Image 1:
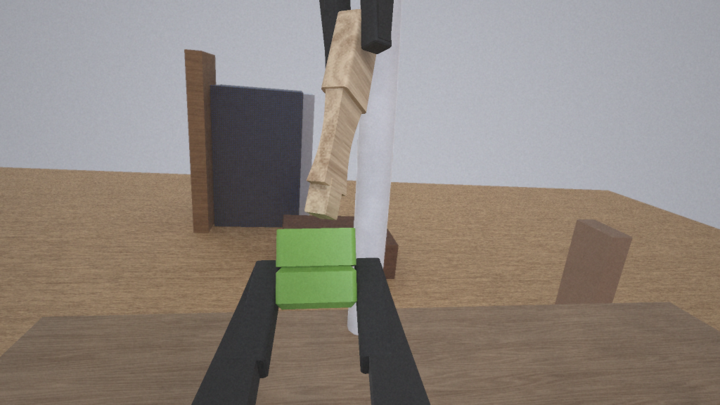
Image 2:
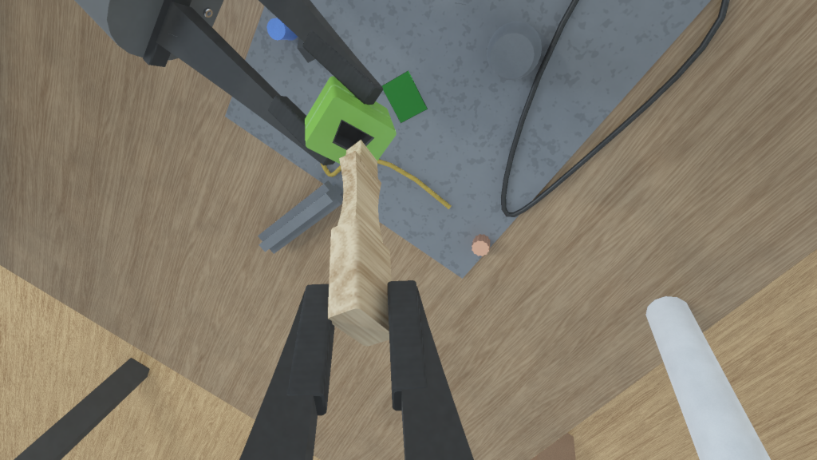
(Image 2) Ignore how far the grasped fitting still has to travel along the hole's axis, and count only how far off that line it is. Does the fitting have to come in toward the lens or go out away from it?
in
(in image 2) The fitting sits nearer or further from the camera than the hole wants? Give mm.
Further, 3.7 mm.
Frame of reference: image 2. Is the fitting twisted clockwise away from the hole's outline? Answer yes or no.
Yes
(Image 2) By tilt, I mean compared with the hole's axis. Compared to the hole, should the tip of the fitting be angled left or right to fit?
Left.
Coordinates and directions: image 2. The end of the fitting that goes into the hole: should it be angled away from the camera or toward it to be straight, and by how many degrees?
Away from the camera, 8.7°
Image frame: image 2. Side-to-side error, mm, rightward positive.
2.5 mm
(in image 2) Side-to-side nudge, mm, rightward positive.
-2.5 mm
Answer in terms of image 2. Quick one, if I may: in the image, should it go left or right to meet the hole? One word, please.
left
